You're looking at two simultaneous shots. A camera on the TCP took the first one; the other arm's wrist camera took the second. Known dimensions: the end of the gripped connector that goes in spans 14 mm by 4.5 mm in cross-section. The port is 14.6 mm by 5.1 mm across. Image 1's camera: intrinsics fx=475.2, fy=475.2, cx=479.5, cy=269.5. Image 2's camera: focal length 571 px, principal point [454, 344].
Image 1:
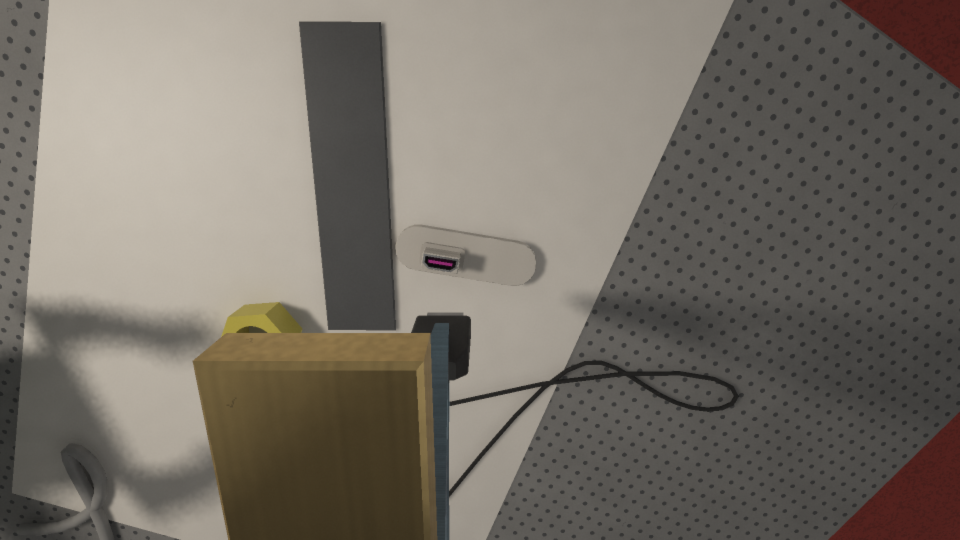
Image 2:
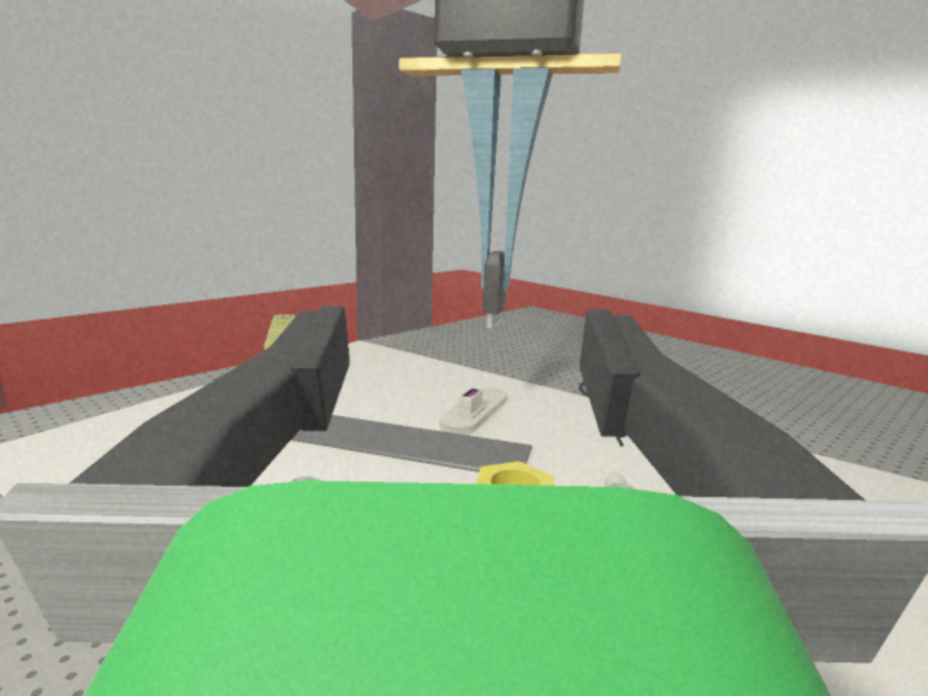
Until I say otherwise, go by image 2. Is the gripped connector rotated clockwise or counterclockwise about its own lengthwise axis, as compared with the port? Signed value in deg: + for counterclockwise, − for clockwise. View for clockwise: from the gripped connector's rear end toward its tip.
9
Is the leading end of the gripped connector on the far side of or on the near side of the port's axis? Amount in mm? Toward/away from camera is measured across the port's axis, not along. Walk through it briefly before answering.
Image 2: tip at [493, 325], port at [471, 392]
Image 1: tip at [445, 317], port at [440, 263]
Let g be the gap along the axis, d the offset away from image 2's camera, and s the offset to the right in image 2
s ≈ 11.1 mm
In image 2 it looks 39.2 mm out along the axis: 0.93 g + 0.36 d - 0.01 s = 39.2
In image 1 it looks 8.7 mm across the axis (right is positive): 0.85 d + 0.52 s = 8.7
Solving: g = 40.9 mm, d = 3.4 mm
=> far side, 3.4 mm
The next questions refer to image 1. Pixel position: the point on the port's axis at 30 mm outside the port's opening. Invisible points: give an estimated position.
[433, 284]
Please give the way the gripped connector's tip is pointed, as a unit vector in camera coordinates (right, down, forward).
[0.01, -0.29, 0.96]
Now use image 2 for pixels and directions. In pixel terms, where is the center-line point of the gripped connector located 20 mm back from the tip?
[494, 291]
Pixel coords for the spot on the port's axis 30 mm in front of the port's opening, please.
[473, 344]
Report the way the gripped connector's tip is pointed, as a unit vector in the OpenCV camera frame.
[-0.03, 0.96, 0.28]
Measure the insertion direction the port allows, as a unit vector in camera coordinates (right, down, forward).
[-0.03, 0.96, 0.28]
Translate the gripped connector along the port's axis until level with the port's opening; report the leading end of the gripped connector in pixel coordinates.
[489, 391]
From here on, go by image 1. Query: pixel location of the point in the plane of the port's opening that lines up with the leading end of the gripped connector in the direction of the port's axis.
[452, 284]
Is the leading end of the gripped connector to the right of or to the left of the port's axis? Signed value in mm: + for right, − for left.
8.2
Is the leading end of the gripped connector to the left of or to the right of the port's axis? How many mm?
right, 8.2 mm
